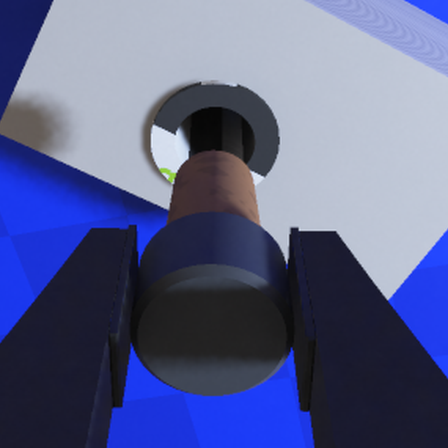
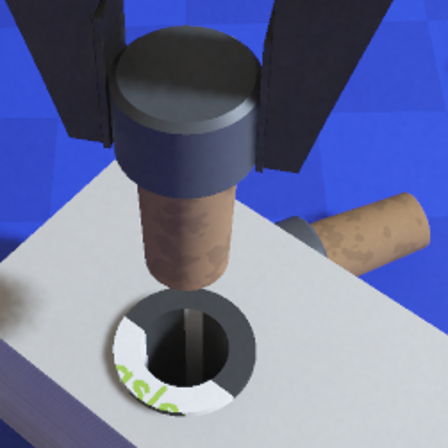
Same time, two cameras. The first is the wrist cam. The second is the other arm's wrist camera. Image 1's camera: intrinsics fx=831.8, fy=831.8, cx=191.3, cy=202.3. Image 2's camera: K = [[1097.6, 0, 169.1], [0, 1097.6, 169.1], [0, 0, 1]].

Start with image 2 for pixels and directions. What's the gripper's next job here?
Swing the held component's back end 3 deg nearer to the camera, pivoting on its tip. Shift the held component 0.7 mm to the left and 3.5 mm nearer to the camera. Then guide it straight in.
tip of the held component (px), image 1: (213, 186)
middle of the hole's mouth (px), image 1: (215, 143)
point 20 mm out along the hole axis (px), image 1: (214, 201)
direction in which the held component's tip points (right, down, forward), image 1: [0.03, -0.48, 0.87]
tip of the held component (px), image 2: (186, 256)
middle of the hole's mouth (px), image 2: (184, 347)
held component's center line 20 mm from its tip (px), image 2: (186, 168)
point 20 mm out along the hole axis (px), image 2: (182, 281)
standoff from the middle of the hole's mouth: 21.4 mm
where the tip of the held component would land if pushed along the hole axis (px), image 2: (188, 328)
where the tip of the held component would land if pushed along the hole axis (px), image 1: (214, 125)
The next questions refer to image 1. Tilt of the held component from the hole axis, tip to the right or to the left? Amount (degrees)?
0 deg
